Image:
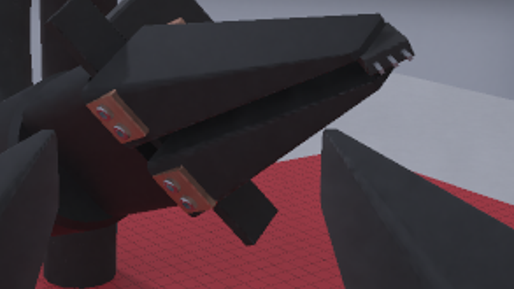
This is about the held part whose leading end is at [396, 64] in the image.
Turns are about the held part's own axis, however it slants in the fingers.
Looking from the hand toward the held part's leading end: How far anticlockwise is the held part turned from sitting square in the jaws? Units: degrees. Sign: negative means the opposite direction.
+14.1
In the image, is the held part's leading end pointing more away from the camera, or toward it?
Toward
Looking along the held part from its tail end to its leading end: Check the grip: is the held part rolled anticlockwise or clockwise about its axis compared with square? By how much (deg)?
14.1° anticlockwise
